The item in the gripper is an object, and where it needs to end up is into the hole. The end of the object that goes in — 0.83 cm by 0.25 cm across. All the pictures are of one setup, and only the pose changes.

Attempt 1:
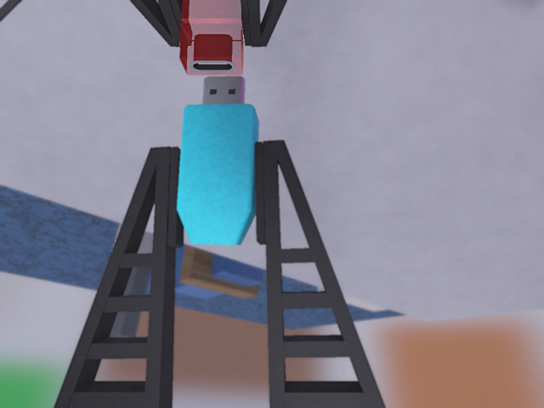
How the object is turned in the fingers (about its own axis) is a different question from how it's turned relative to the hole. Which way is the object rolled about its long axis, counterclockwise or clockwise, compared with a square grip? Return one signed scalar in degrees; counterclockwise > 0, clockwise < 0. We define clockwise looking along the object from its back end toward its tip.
0
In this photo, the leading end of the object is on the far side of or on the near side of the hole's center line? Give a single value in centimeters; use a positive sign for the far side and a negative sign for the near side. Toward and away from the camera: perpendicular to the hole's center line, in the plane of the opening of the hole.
-1.0
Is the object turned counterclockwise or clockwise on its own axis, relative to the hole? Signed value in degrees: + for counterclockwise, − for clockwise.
5
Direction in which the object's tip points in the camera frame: [0.03, -0.99, 0.15]

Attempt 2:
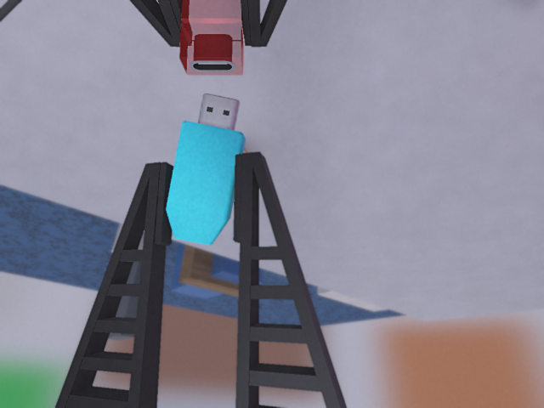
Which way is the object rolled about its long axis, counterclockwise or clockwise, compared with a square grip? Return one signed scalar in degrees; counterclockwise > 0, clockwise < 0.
-16
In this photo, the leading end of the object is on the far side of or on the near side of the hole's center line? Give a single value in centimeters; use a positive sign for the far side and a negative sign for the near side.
-0.1
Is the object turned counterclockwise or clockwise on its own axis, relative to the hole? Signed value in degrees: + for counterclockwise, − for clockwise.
-1
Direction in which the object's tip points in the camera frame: [0.20, -0.98, -0.06]

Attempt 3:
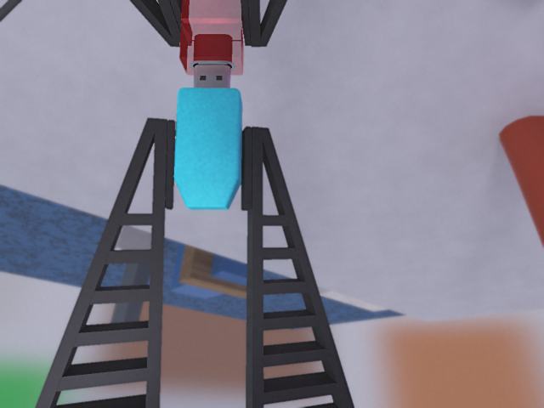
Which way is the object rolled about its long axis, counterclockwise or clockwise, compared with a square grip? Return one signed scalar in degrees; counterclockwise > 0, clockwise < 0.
16
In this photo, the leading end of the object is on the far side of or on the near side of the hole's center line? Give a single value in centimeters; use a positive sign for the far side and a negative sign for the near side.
0.0
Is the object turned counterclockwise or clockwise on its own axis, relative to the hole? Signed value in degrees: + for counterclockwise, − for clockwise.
0
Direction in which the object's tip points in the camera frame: [0.01, -0.99, 0.15]

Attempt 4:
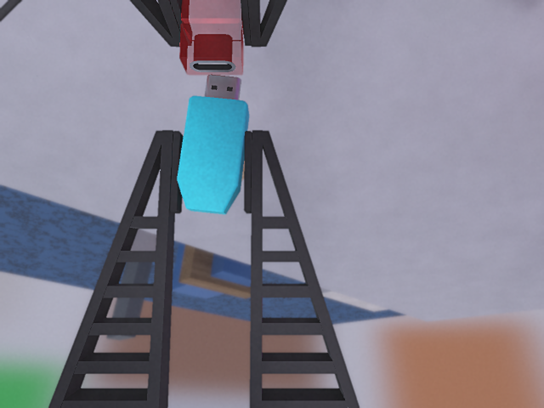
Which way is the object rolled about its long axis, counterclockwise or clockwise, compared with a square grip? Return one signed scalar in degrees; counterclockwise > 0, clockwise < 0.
0
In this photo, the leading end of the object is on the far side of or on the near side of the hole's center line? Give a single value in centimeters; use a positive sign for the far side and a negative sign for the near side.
0.4
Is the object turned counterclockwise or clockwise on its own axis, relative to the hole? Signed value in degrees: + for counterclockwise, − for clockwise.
0
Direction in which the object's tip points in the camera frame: [0.10, -0.98, 0.15]

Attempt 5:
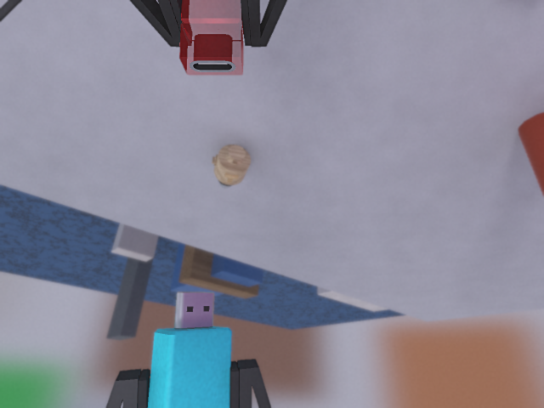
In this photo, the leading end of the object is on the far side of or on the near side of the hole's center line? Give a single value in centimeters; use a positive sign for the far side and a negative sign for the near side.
0.0
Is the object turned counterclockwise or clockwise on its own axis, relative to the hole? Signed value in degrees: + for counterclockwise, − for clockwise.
-40
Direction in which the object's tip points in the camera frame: [0.00, -0.96, 0.29]

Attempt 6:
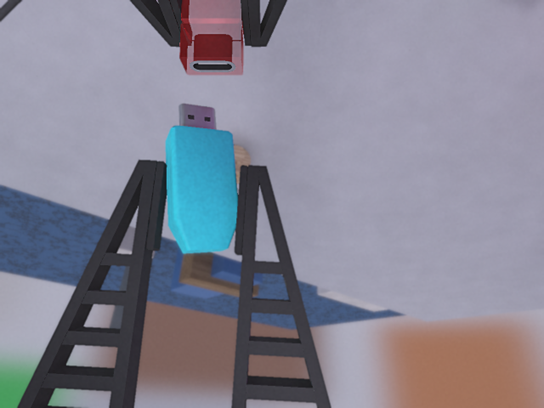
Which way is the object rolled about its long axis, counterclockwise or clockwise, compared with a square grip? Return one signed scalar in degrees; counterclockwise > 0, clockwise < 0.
-26
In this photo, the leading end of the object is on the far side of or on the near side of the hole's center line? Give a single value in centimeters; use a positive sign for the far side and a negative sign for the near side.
0.2
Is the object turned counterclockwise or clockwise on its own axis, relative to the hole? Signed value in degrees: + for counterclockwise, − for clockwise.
-26
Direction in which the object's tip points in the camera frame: [-0.11, -0.97, 0.24]

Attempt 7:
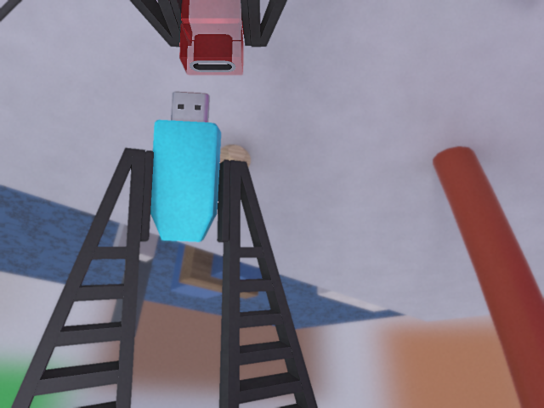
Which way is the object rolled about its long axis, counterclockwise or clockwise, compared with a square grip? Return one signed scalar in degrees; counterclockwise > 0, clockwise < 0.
23
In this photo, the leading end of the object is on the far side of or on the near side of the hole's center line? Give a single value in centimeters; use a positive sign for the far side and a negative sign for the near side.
0.0
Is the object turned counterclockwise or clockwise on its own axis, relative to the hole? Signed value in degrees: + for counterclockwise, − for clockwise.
-1
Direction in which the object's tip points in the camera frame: [0.05, -1.00, 0.00]

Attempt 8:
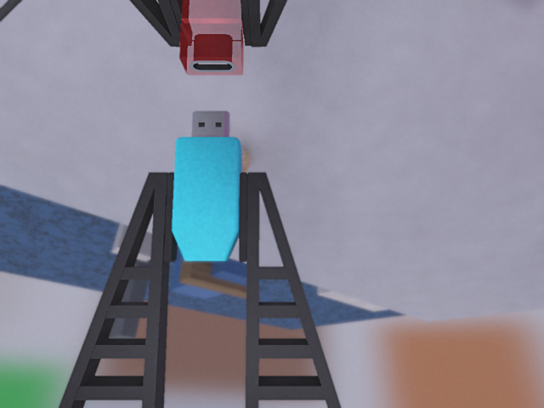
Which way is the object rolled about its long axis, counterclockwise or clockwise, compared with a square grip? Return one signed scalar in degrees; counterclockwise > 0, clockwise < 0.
0
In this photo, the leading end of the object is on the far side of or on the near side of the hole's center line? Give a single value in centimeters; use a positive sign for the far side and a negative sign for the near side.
0.0
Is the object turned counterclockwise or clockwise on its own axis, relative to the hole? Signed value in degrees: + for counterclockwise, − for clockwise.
0
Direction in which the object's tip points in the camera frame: [0.00, -0.99, 0.15]
